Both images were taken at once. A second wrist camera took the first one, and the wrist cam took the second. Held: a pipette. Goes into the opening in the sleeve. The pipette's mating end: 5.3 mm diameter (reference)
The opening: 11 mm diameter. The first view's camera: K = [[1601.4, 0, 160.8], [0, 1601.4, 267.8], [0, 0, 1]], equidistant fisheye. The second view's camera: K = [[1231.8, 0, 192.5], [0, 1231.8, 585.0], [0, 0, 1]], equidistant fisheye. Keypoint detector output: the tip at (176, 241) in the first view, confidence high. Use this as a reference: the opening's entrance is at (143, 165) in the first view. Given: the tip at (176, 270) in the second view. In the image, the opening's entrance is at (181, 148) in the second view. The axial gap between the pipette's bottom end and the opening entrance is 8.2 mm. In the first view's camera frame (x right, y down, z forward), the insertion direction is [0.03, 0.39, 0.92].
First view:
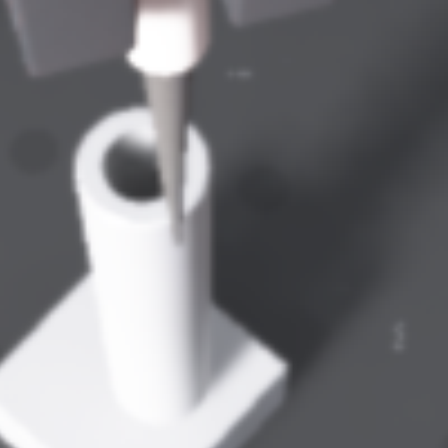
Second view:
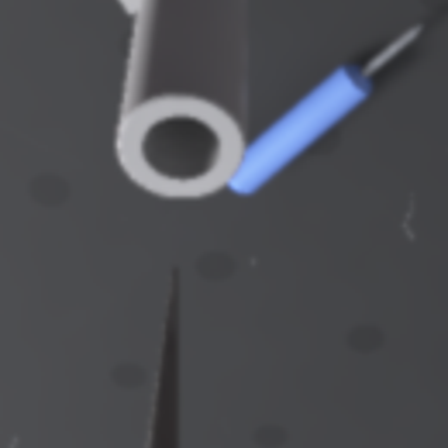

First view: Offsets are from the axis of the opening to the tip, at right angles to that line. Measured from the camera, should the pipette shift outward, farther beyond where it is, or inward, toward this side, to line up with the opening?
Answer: Outward
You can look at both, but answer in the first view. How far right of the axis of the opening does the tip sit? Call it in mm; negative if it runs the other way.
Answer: 3.6
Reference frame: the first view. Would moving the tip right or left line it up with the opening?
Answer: Left
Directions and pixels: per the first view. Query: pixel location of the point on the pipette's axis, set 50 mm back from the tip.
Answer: (165, 28)
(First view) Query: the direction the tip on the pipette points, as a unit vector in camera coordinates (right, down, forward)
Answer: [0.03, 0.39, 0.92]
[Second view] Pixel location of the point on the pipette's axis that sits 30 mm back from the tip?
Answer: (164, 426)
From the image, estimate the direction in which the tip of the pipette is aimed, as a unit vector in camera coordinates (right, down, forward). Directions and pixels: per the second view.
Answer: [0.04, -0.82, 0.58]
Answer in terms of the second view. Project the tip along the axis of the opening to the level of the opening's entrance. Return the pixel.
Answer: (178, 233)
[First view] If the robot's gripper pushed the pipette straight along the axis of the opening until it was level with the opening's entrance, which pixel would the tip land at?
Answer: (178, 267)
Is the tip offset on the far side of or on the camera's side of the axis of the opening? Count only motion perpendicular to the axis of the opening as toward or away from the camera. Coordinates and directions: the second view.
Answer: Far side
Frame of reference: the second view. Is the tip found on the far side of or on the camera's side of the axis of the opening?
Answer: Far side
